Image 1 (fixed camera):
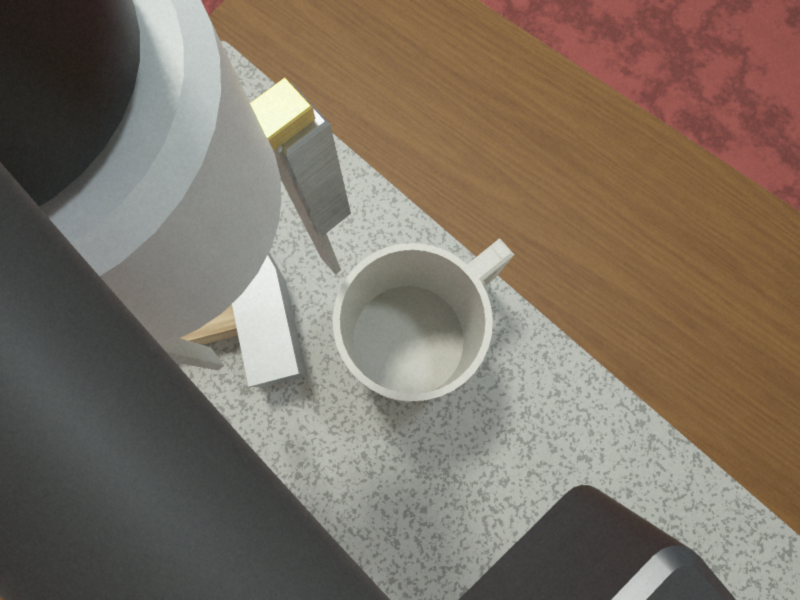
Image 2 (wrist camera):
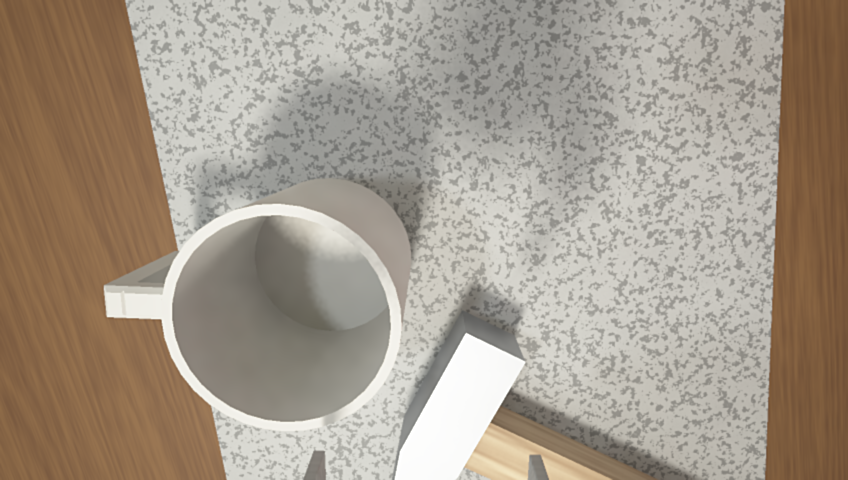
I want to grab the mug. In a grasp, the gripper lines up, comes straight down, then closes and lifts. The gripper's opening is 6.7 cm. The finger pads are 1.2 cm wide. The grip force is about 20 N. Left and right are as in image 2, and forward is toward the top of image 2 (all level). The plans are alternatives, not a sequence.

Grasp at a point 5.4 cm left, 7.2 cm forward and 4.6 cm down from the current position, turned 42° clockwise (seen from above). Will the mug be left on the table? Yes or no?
No

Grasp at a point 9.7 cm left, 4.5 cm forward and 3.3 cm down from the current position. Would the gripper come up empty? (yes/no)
no

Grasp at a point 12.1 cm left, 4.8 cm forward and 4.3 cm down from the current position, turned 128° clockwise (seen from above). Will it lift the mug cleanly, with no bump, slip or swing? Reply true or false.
false

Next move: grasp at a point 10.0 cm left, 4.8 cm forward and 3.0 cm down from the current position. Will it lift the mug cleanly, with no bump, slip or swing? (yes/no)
yes

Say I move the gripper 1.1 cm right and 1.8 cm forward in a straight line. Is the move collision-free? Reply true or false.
true

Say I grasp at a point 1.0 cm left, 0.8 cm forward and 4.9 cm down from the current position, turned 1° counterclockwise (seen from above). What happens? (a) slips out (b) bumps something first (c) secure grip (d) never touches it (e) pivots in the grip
b

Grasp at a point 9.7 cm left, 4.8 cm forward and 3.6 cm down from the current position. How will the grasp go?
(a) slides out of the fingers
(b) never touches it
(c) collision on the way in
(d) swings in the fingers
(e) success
e

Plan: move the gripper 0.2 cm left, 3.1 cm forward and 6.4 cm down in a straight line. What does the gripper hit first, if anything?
The mug

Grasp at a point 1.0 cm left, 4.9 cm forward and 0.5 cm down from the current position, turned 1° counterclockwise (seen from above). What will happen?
The fingers miss it, and close on air.

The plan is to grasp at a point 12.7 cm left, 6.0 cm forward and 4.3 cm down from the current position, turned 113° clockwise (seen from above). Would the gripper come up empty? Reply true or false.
true
